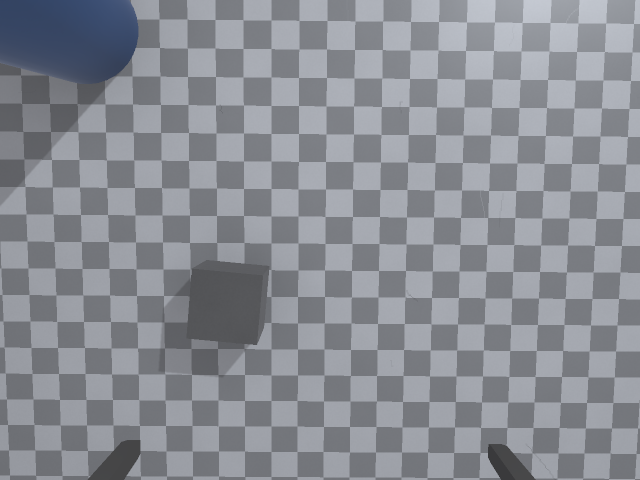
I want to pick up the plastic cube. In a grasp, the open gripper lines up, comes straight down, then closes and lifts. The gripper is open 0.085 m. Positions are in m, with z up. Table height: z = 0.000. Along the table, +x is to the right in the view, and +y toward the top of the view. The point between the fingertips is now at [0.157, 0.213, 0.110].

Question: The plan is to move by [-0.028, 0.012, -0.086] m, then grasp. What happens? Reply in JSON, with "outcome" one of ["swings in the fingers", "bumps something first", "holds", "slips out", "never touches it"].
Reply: {"outcome": "holds"}

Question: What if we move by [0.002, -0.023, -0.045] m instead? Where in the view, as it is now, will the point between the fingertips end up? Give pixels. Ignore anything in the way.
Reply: [321, 451]

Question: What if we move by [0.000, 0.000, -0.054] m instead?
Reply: [315, 375]

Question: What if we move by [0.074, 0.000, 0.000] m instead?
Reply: [617, 447]

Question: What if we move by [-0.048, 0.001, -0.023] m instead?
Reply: [148, 405]
